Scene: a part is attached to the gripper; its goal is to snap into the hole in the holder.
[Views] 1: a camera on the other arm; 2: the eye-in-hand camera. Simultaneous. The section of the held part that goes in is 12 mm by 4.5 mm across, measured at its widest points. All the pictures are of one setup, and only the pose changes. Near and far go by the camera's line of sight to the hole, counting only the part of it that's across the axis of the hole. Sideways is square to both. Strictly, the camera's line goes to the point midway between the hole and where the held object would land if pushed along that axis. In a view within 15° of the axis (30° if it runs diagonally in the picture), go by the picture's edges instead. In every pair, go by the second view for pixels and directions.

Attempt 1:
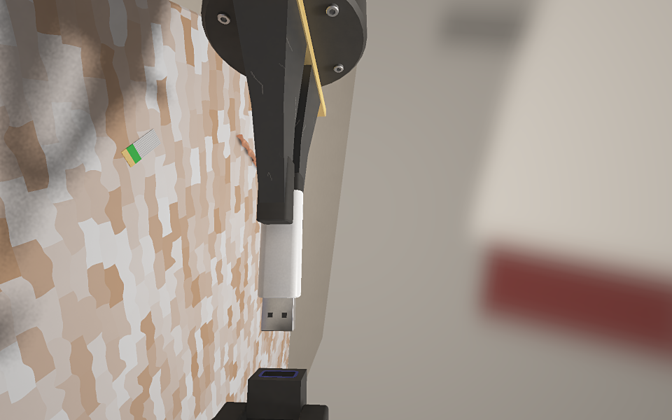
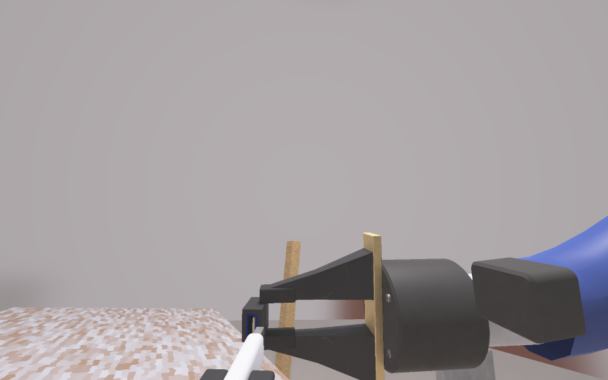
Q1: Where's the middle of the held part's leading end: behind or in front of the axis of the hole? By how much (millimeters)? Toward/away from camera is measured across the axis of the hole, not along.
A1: in front, 5.9 mm
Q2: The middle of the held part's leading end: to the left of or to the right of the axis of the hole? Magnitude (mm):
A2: right, 7.7 mm
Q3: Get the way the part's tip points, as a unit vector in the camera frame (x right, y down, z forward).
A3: [0.05, 0.08, 1.00]

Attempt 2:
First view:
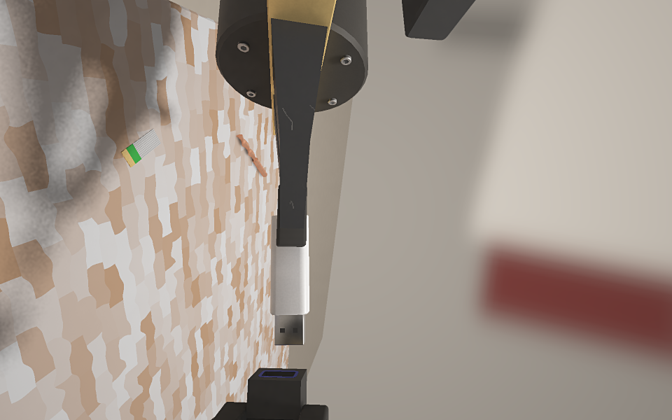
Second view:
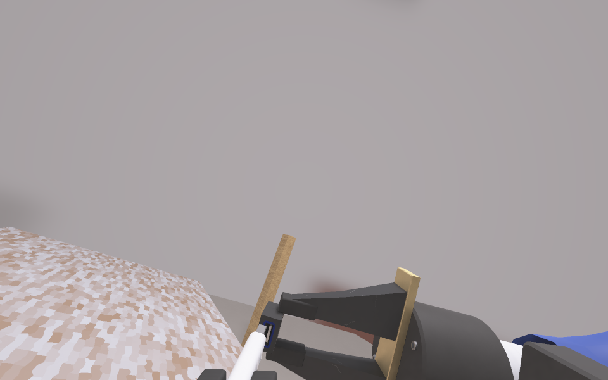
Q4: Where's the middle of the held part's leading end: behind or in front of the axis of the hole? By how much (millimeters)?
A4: in front, 3.2 mm
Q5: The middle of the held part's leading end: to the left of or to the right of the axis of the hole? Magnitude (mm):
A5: left, 3.2 mm
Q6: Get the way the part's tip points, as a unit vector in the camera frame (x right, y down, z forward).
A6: [0.05, 0.04, 1.00]

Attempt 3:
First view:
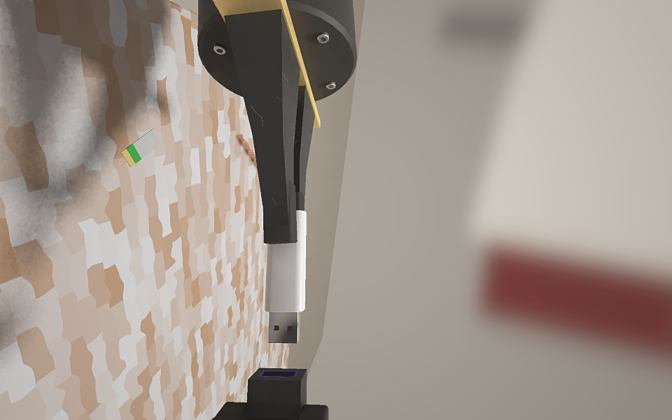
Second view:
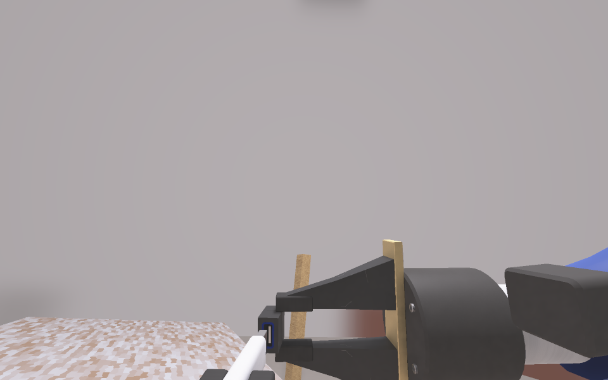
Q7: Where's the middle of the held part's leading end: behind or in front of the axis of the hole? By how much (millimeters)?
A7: in front, 1.6 mm
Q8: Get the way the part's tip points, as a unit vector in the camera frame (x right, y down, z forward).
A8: [0.09, 0.12, 0.99]

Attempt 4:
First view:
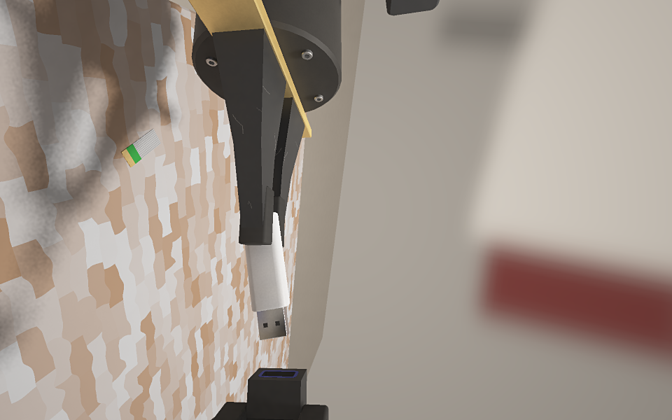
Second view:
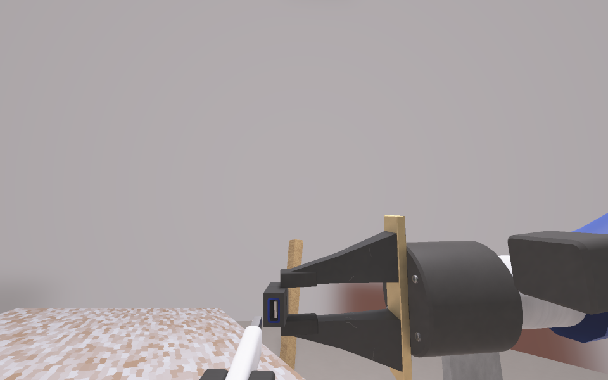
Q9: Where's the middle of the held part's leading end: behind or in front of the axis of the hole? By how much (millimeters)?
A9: behind, 6.6 mm
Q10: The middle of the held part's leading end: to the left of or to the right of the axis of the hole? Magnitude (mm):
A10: left, 4.4 mm
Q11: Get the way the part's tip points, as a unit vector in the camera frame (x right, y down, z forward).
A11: [0.02, -0.09, 1.00]

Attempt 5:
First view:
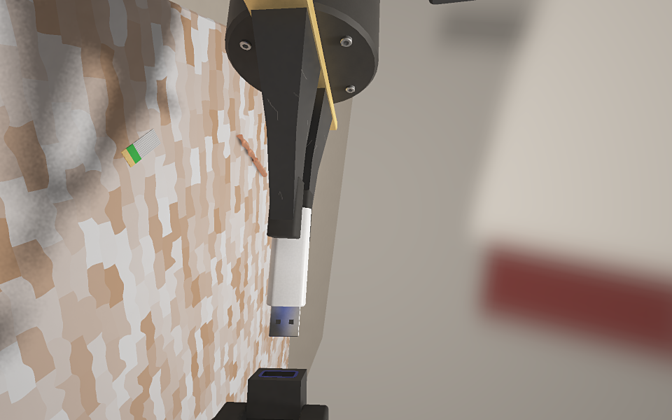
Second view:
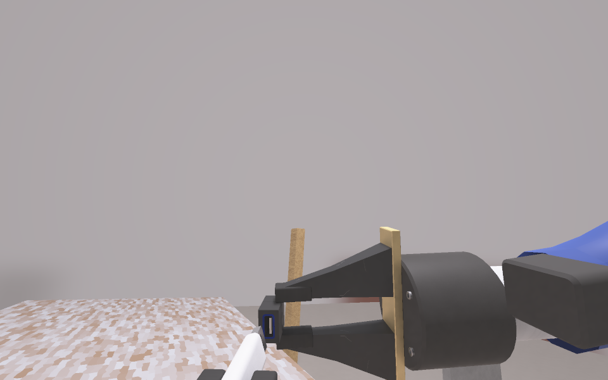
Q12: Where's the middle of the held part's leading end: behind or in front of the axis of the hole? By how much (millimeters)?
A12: in front, 0.2 mm
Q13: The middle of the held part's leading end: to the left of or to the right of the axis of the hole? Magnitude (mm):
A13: left, 2.1 mm
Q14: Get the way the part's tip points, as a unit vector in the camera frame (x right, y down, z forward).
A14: [0.05, 0.07, 1.00]
